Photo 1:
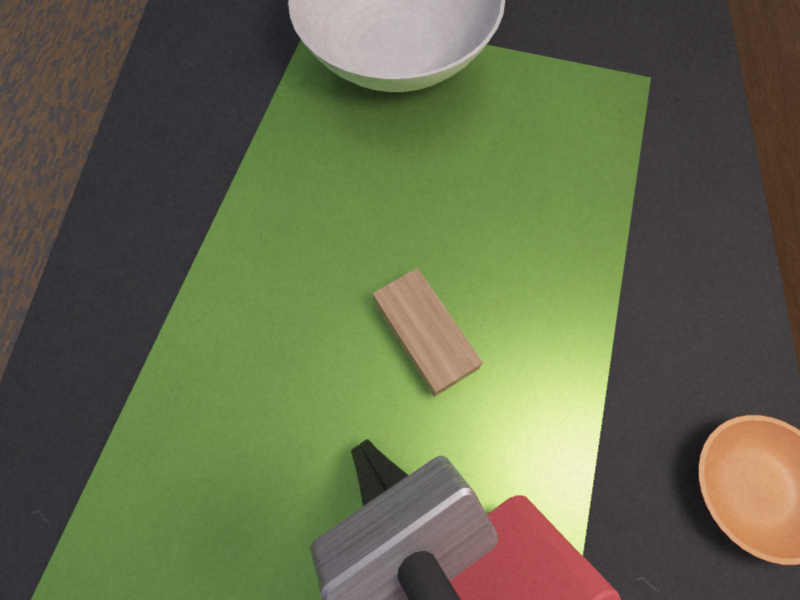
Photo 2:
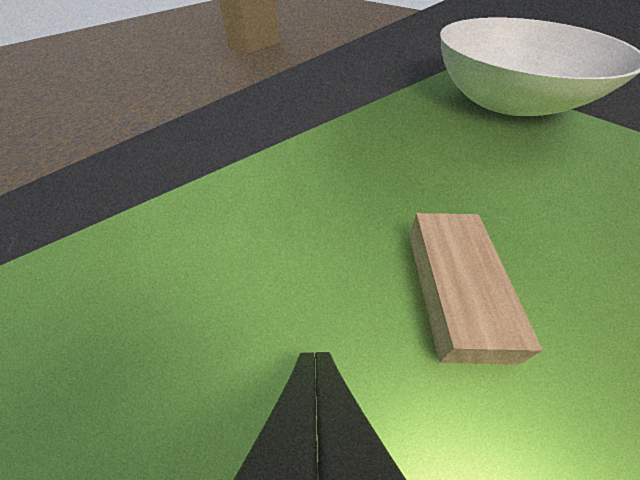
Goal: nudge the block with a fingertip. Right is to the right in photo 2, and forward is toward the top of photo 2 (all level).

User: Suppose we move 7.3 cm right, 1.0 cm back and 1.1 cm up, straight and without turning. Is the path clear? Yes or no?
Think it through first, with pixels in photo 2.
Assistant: Path of the gripper's tip: (314, 356) to (503, 372)
Height above the table: 1.4 cm to 2.5 cm
Nothing is in the way.
Answer: Yes
